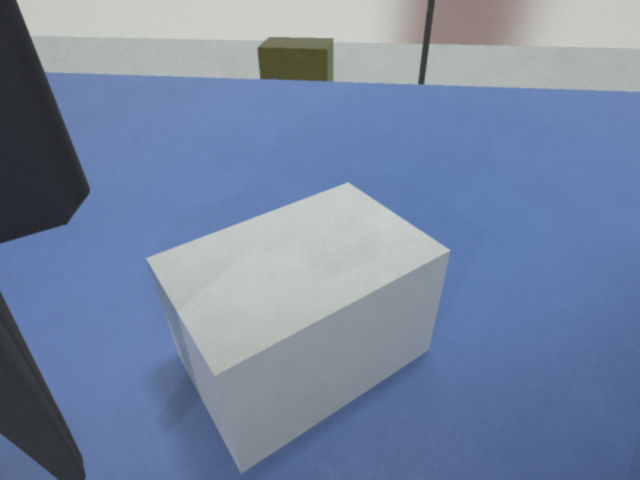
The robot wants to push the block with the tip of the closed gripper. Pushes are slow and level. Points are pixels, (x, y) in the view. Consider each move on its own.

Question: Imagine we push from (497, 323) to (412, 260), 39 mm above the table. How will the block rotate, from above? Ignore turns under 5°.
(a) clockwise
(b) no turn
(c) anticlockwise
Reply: c

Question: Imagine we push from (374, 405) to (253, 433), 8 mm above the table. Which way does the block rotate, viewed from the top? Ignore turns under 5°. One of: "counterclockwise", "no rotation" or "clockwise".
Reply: clockwise

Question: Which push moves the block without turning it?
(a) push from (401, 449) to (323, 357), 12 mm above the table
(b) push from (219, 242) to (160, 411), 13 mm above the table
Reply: (a)

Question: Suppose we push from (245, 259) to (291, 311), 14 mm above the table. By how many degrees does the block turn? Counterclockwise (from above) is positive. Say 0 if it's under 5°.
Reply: 0

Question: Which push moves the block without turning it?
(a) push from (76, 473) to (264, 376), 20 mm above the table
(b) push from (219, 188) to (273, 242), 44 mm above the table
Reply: (b)

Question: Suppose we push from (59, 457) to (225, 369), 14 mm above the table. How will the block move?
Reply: It slides along with almost no turn.

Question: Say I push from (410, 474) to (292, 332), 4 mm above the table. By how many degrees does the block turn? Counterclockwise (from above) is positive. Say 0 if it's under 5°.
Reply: 0

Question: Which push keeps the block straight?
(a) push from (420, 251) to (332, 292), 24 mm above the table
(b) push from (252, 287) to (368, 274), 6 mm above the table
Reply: (a)

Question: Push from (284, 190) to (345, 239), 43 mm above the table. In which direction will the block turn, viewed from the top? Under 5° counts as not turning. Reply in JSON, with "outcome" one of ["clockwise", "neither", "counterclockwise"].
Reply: {"outcome": "clockwise"}

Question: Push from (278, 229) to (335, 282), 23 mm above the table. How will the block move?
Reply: It slides, and turns clockwise by about 25° (seen from above).
